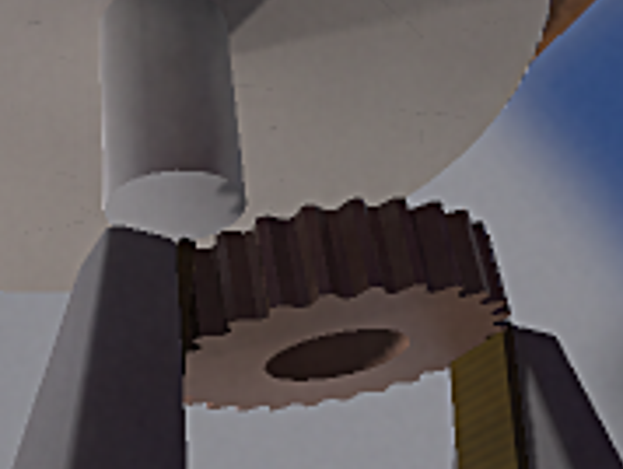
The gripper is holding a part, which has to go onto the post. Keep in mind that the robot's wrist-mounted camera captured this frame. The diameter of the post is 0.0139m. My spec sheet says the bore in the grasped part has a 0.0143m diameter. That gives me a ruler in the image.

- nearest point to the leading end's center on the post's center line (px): x=181, y=278
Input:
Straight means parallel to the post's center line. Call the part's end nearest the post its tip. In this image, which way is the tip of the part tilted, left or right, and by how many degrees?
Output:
Left, 3 degrees
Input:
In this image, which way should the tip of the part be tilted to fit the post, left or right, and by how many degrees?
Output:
Right, 3 degrees
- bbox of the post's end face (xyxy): [104, 170, 246, 241]
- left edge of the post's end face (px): x=105, y=215
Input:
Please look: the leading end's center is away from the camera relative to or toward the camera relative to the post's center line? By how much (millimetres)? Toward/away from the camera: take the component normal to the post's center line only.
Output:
away, 4 mm
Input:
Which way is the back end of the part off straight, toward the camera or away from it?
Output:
Away from the camera, by 4°.
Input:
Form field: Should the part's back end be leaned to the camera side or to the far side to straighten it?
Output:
The back end should be leaned 4° to the camera side.
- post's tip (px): x=176, y=208
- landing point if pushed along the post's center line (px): x=312, y=211
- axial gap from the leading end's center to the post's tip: 8 mm
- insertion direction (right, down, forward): [-0.15, -0.86, 0.49]
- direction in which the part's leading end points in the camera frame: [-0.19, -0.88, 0.43]
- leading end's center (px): x=322, y=278
